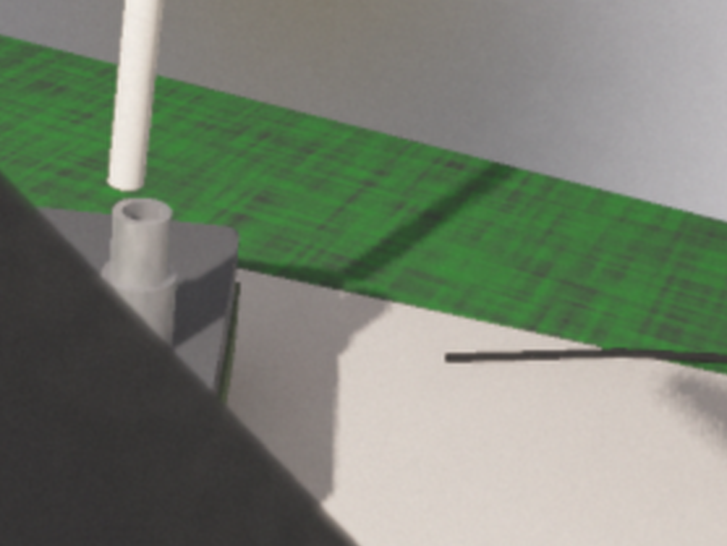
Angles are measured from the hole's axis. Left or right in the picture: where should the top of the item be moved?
Left
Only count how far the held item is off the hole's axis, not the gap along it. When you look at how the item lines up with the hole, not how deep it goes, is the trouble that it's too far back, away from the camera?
Yes
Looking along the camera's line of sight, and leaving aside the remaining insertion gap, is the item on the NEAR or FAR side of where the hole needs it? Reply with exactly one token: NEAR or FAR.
FAR
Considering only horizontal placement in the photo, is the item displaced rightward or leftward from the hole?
It's displaced leftward.
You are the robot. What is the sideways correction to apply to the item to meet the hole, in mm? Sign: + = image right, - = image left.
+4 mm
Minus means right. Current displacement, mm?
4 mm
